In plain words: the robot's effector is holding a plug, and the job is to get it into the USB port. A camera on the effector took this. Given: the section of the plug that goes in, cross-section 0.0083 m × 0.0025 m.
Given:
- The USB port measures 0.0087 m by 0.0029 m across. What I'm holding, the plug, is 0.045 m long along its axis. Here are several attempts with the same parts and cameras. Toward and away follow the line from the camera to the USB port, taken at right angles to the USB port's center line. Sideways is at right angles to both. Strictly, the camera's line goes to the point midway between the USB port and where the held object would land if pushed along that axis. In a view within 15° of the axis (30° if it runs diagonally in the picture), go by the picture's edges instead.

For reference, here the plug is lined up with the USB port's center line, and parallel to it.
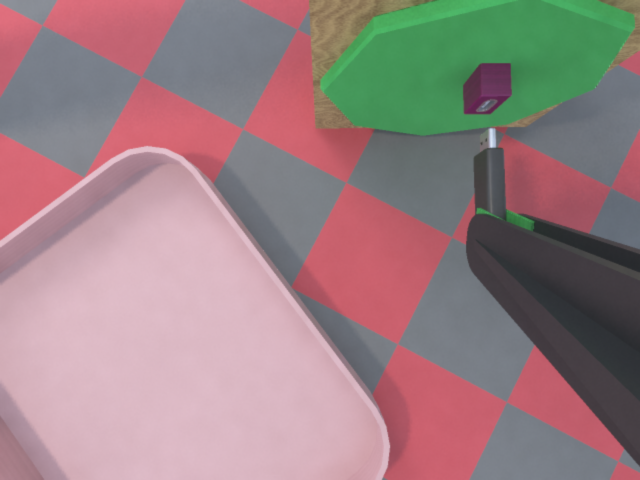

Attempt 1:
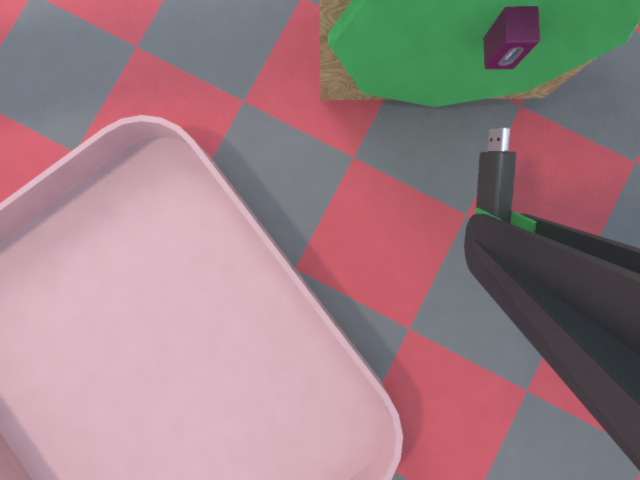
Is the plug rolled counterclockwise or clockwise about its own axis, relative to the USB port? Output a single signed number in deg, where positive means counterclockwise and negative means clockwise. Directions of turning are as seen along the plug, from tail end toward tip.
-10
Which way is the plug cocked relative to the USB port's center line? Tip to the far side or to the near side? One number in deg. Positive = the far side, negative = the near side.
-15
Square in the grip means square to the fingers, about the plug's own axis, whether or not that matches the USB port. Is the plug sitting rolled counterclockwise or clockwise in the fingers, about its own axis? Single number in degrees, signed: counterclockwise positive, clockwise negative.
-10
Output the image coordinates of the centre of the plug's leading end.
x=499, y=128
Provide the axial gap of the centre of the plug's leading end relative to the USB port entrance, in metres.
0.021

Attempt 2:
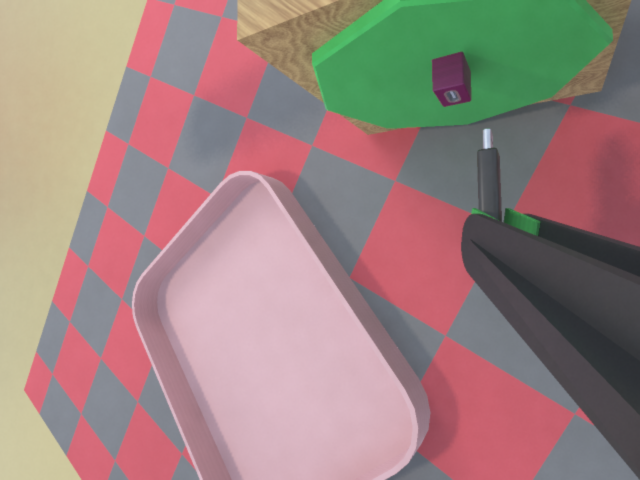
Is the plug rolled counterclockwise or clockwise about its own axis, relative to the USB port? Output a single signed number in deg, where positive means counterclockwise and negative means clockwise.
-1
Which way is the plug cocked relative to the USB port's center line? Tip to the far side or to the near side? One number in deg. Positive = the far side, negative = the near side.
0
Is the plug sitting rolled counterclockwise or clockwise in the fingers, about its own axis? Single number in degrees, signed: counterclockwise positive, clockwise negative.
29
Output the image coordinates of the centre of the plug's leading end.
x=487, y=132
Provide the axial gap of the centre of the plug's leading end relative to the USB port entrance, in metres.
0.013

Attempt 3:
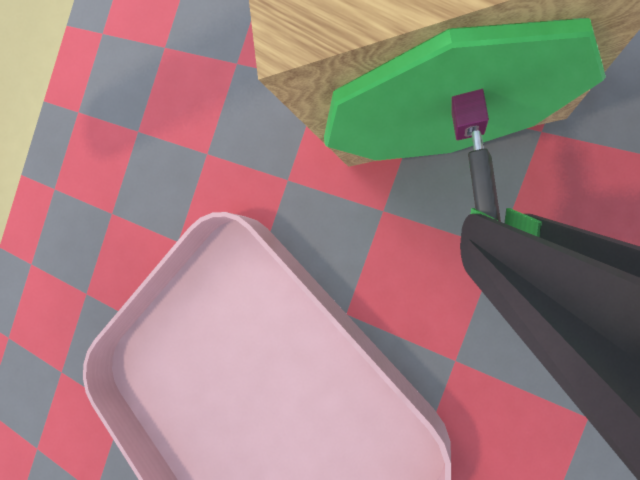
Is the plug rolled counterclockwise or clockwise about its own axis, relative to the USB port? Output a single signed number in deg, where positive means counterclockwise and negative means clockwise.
12
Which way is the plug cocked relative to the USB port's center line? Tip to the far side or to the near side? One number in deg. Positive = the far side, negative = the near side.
2
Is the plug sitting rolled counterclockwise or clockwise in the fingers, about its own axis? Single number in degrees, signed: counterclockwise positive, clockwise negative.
31
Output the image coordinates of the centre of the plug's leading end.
x=476, y=134
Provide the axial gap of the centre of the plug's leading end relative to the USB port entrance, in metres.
0.002

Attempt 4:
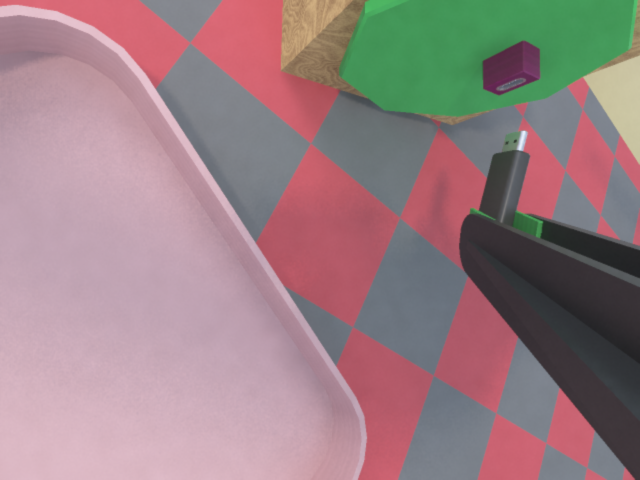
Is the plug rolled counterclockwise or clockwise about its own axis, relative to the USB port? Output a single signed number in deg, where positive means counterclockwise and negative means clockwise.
15
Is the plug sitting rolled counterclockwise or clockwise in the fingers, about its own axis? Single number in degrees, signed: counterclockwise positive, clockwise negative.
-16
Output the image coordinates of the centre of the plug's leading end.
x=516, y=133
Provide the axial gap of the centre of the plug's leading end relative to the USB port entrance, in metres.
0.020

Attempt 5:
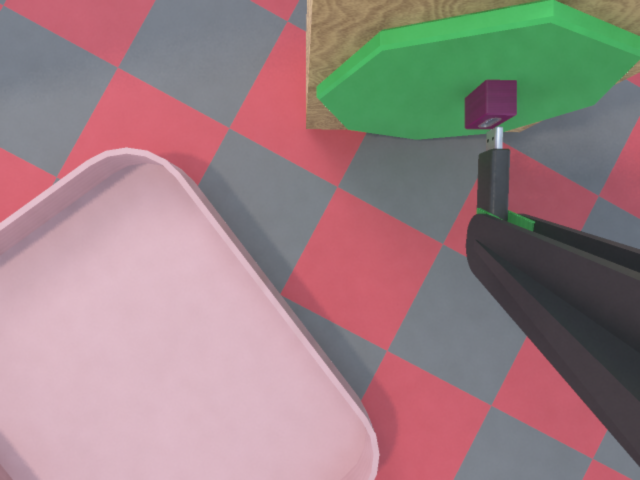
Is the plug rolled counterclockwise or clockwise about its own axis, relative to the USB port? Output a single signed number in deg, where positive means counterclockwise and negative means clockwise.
3
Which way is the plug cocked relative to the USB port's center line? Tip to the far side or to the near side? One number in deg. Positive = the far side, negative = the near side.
-3
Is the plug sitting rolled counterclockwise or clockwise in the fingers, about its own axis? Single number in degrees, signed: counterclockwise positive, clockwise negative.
0
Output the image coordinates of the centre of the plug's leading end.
x=494, y=129
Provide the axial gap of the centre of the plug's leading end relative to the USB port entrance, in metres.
0.002

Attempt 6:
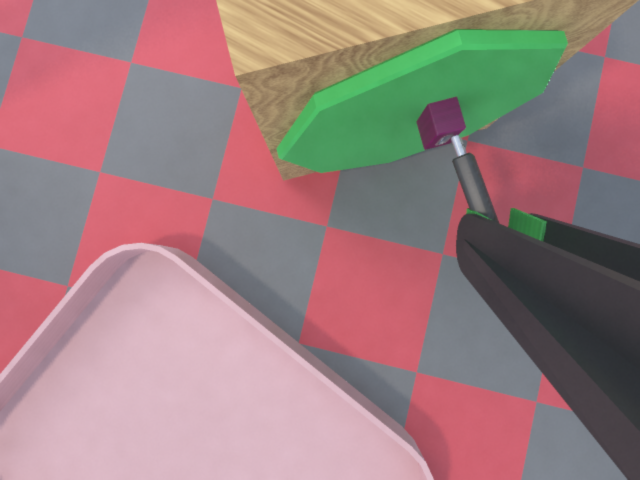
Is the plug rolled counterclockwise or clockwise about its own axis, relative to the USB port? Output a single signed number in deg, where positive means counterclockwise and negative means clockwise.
30
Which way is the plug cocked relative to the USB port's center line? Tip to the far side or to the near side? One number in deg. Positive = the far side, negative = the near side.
-2
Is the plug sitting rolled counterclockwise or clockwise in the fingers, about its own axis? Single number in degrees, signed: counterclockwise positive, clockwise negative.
30
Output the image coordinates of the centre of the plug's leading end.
x=455, y=137
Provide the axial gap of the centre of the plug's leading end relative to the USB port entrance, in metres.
0.000

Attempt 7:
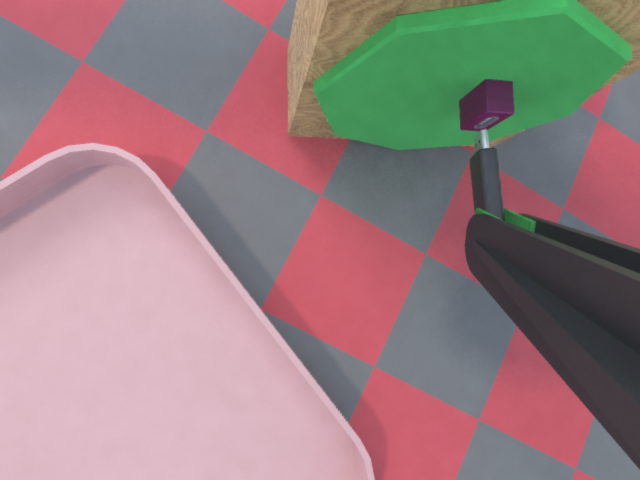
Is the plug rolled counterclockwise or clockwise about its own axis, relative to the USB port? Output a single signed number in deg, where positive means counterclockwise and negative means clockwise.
16
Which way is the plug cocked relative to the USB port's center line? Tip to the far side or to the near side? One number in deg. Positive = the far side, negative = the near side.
0
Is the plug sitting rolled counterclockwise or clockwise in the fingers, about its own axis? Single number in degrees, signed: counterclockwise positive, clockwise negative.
5
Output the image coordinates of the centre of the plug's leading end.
x=480, y=133
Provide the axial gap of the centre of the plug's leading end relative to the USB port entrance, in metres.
0.002
